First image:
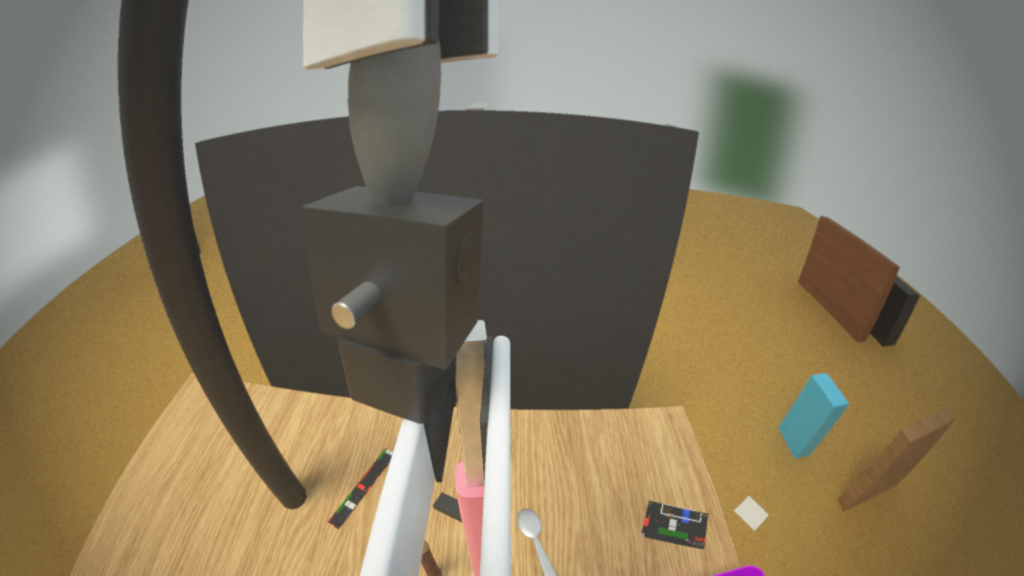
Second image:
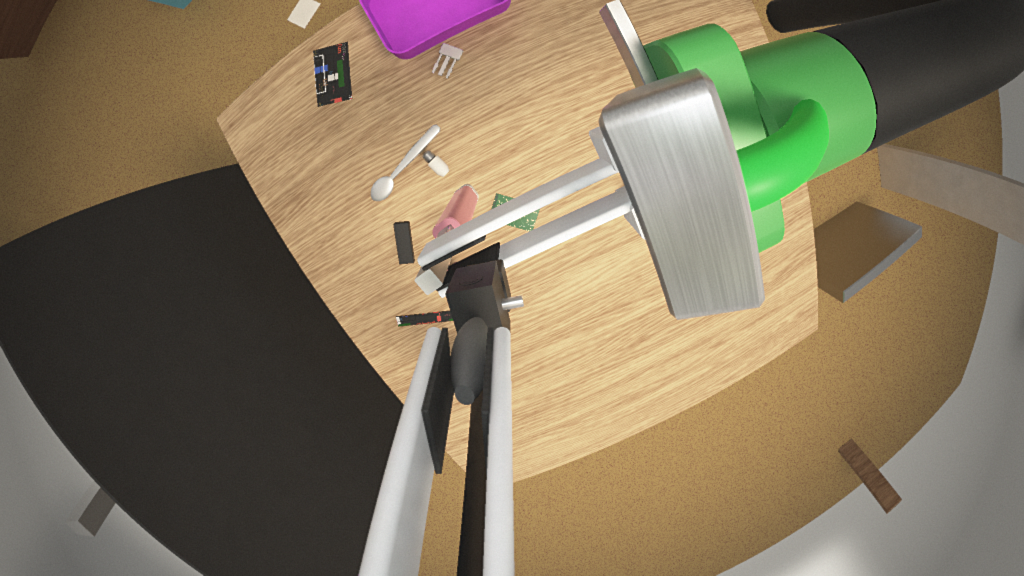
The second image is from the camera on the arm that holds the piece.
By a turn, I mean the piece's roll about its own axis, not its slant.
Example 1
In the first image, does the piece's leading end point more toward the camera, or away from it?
Away
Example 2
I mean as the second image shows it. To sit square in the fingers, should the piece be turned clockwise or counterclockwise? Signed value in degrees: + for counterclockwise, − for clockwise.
-12
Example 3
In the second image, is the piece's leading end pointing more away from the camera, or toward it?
Away
